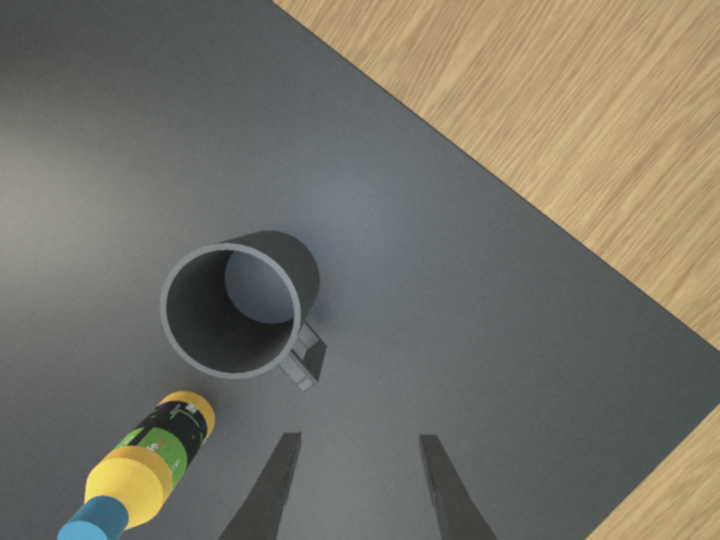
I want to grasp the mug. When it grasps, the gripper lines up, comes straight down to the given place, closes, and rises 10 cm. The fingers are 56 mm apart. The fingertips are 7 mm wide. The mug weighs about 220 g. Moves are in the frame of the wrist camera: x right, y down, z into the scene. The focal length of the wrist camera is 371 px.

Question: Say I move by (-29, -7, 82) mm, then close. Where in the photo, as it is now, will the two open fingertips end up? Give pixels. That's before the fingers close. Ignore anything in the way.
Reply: (277, 374) and (358, 375)

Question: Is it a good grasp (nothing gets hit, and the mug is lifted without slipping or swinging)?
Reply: No

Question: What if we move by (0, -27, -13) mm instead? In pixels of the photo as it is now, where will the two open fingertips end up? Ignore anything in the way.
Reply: (296, 389) and (423, 391)

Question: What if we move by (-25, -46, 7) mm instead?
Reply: (253, 338) and (365, 340)
